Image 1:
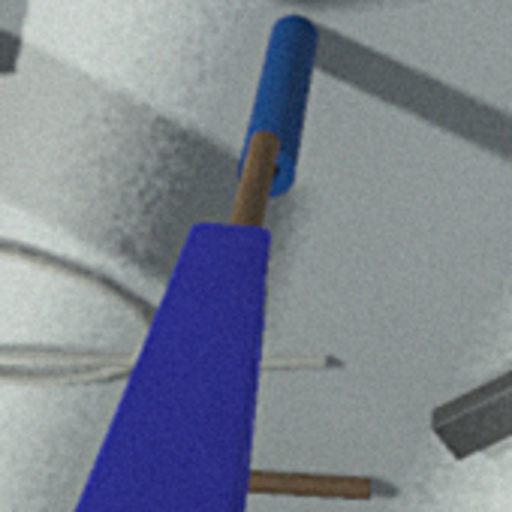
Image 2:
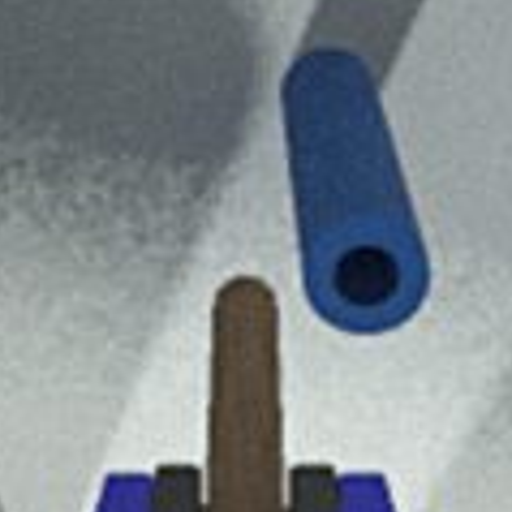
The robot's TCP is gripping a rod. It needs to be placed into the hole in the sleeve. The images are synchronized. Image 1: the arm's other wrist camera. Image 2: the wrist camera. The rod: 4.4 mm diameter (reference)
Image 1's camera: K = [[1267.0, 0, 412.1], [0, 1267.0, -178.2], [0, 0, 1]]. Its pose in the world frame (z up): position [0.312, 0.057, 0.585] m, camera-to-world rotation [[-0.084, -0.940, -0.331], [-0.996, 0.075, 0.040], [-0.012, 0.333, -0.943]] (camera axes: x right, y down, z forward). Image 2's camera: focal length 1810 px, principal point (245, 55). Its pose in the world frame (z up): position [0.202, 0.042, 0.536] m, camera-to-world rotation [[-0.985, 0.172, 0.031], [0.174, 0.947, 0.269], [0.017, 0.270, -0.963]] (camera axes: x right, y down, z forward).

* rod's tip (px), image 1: (264, 142)
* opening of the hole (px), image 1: (266, 173)
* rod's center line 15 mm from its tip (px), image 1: (250, 204)
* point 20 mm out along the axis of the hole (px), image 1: (248, 260)
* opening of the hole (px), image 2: (366, 276)
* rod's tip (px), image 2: (245, 304)
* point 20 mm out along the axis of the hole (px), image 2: (394, 411)
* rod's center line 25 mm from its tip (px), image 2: (245, 498)
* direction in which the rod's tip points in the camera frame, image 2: [0.00, -0.28, 0.96]
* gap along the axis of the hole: 4 mm
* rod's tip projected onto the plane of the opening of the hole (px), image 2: (244, 279)
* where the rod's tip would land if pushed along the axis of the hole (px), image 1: (268, 126)
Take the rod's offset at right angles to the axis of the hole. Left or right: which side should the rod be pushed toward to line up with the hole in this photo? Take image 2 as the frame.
right
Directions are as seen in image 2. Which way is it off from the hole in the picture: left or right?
Left
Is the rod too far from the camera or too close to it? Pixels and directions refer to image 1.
Too close to the camera, by 8 mm.
